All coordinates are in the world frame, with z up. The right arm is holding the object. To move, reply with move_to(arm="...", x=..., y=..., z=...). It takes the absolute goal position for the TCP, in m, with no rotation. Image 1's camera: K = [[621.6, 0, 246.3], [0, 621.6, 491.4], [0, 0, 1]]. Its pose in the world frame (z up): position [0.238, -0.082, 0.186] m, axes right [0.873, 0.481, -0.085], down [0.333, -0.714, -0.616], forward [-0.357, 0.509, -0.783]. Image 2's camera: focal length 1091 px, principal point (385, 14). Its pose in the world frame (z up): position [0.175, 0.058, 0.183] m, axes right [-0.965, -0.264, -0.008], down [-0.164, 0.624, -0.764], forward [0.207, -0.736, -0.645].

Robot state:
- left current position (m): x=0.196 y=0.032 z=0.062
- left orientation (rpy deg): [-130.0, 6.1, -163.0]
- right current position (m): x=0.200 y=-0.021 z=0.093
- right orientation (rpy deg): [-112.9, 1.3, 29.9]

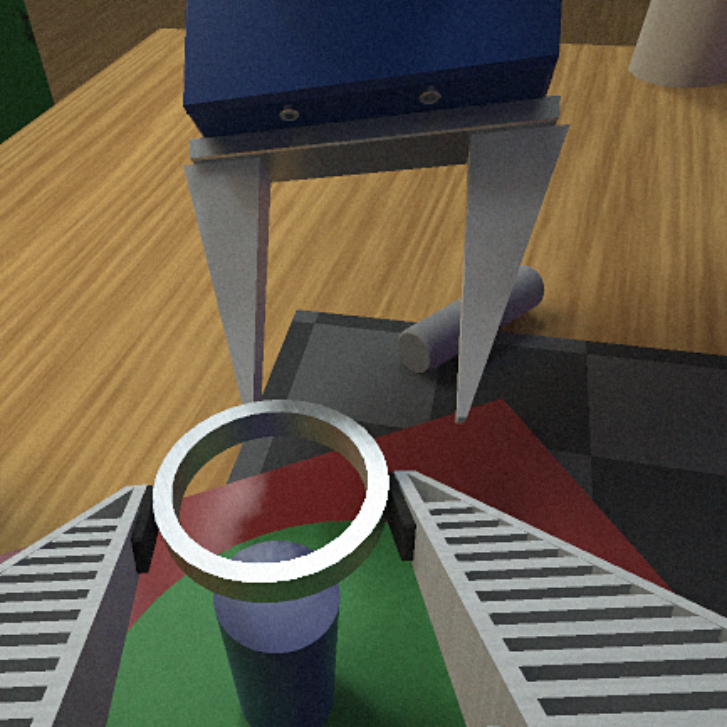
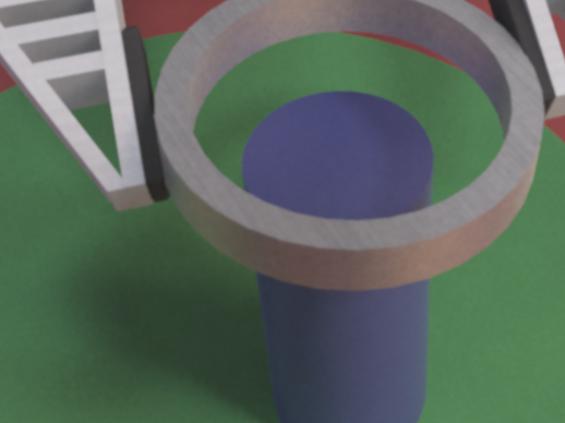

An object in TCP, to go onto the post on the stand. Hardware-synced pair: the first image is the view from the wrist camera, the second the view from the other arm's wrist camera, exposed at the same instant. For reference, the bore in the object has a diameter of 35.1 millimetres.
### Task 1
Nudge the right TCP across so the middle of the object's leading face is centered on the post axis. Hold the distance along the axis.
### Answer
move_to(arm="right", x=0.205, y=-0.030, z=0.093)
